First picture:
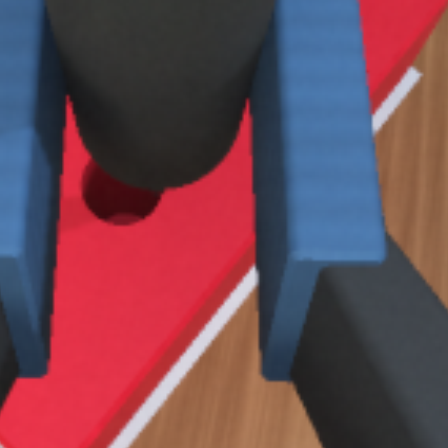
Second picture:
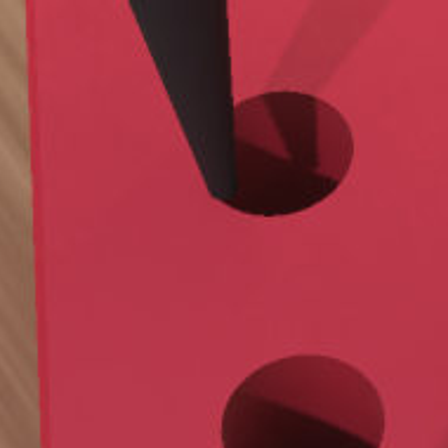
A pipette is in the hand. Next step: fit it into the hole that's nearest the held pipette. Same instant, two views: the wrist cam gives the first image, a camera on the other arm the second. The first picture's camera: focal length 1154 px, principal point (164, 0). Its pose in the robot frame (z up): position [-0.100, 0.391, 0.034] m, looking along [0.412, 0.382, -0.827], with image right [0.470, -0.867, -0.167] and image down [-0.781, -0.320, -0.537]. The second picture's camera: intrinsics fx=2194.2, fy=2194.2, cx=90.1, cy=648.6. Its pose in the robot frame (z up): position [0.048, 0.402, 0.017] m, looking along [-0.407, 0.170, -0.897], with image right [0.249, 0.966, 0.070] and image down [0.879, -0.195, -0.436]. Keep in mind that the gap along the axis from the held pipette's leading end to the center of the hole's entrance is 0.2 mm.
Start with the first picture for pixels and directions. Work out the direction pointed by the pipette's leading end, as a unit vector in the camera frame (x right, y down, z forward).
[-0.01, 0.35, 0.94]
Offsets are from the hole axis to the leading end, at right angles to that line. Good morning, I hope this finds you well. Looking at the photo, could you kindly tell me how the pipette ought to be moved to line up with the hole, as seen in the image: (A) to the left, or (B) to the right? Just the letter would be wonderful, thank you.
A
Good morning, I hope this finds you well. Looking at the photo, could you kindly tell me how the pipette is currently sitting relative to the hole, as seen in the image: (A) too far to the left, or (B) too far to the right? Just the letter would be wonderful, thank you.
B
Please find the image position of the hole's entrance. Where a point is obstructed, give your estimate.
(122, 184)
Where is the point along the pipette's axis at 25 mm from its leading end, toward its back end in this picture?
(157, 148)
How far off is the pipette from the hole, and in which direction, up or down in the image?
0.6 mm down
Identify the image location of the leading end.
(157, 188)
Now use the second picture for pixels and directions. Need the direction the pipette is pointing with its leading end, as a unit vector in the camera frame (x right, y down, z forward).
[0.20, 0.46, 0.86]
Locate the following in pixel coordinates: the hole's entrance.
(276, 152)
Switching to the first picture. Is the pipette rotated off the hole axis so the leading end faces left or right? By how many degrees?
0.8 degrees right
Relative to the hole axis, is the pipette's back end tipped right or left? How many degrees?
0.8 degrees left
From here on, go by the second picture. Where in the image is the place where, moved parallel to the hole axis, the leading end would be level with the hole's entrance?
(223, 189)
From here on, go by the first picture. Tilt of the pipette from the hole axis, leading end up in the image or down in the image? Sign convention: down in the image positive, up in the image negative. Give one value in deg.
-3.1
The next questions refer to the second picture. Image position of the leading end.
(223, 188)
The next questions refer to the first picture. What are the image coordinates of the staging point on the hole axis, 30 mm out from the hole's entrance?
(119, 121)
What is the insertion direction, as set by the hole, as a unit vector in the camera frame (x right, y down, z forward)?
[-0.02, 0.40, 0.92]
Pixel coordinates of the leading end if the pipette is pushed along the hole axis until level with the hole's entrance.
(157, 188)
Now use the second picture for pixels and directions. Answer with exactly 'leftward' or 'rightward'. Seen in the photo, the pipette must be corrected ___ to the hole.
rightward
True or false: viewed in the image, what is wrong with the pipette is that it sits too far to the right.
False
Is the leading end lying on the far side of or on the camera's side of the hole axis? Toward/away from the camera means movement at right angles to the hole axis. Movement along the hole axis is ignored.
Camera's side
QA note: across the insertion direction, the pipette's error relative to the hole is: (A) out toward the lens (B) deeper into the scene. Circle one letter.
A
